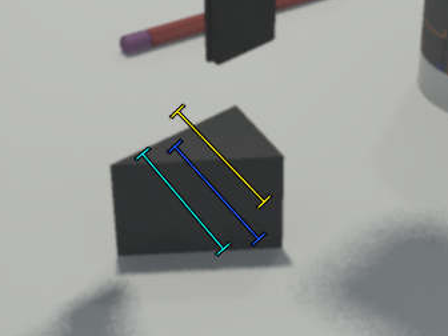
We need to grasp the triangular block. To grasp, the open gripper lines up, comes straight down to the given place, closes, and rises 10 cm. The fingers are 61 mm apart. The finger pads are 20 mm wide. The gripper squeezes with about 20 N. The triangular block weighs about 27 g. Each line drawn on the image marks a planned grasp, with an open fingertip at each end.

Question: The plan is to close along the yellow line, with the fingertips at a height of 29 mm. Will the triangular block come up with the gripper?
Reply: Yes.
